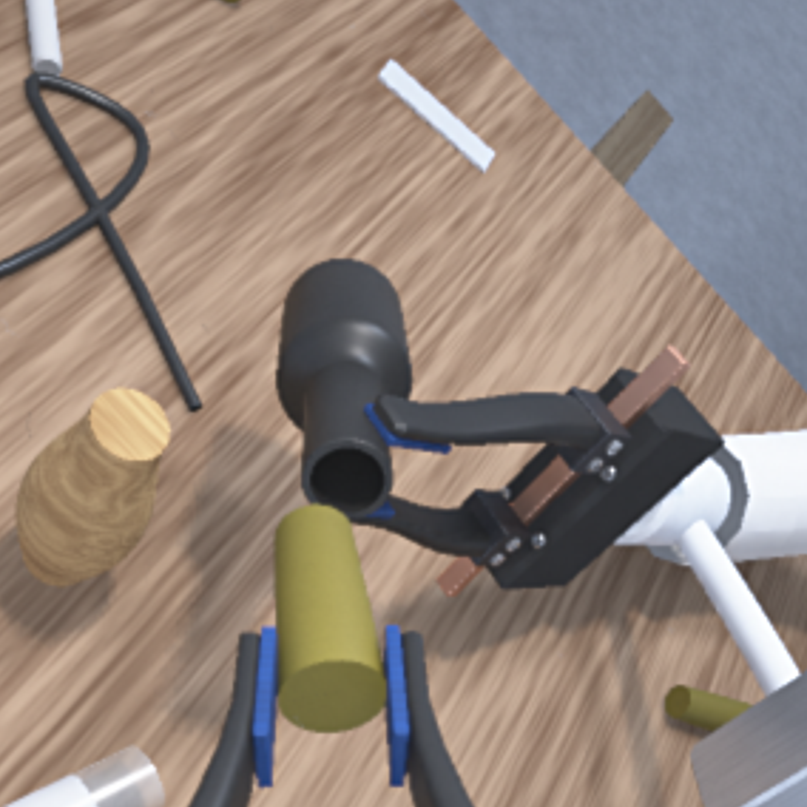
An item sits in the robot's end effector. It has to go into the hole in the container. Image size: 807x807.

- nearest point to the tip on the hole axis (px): (350, 580)
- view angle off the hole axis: 31°
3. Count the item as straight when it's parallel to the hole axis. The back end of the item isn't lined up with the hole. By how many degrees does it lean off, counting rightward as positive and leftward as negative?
+5°
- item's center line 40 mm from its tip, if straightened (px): (310, 666)
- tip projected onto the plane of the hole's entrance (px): (315, 440)
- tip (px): (313, 536)
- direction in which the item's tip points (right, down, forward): [-0.11, -0.71, 0.70]
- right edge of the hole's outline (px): (384, 481)
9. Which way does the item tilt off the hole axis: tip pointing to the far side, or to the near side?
near side
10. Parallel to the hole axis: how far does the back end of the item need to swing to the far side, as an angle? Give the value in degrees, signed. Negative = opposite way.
-5
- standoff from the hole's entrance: 41.0 mm
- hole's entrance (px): (347, 481)
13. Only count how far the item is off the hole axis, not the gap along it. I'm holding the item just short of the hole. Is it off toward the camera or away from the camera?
It's off toward the camera.
